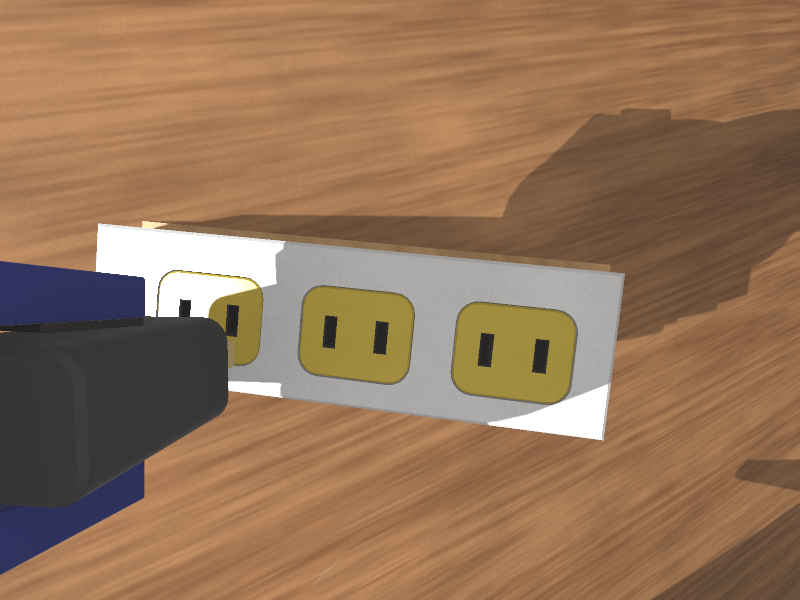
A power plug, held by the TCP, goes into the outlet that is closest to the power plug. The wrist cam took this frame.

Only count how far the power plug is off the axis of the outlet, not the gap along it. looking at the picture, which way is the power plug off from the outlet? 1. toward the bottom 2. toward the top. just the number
1
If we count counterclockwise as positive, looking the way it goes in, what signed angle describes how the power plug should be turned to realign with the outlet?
-5.4°
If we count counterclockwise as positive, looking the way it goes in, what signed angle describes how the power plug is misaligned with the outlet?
5.4°
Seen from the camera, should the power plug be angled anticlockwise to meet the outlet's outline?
No
